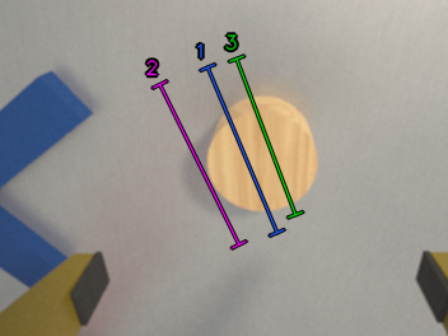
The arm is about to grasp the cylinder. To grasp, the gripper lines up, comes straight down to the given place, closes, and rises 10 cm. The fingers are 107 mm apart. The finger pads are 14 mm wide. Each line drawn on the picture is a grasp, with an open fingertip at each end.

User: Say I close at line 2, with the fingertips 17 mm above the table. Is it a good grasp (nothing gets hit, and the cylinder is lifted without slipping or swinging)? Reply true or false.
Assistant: false
